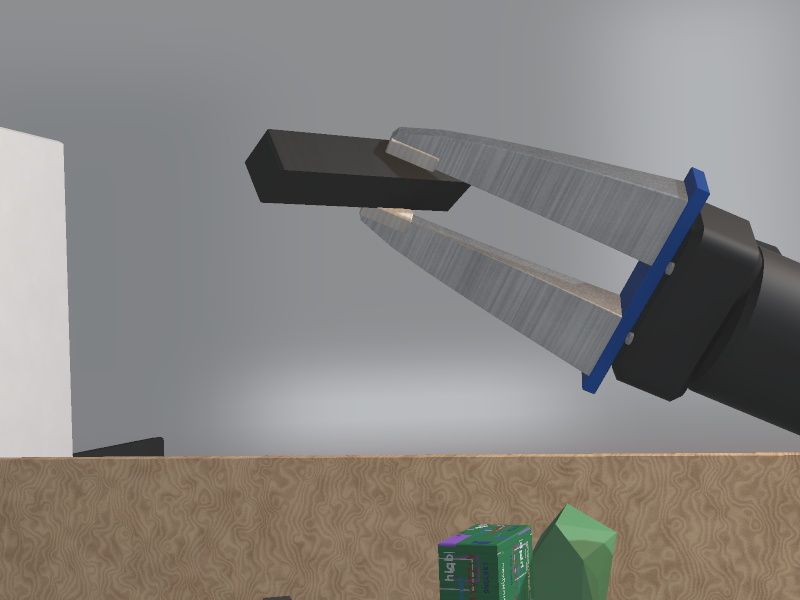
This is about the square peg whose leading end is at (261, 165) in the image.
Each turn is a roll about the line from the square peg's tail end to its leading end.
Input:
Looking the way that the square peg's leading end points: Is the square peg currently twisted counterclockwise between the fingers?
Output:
yes
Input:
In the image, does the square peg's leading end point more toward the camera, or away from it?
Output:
toward
